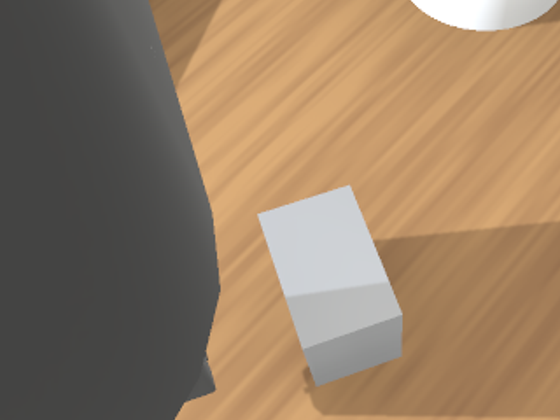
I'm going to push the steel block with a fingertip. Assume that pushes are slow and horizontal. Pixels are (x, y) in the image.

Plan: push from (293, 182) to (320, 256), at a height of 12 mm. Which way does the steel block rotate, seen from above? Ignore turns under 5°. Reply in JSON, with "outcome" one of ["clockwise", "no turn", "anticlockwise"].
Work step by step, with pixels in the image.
In the image, it goes mostly down.
The center of mass is at (332, 288). Projected to the push's height, it's at (333, 294).
The push's line passes through the center of mass.
Pushing down, through the center of mass, slides it with almost no turn.
Answer: {"outcome": "no turn"}
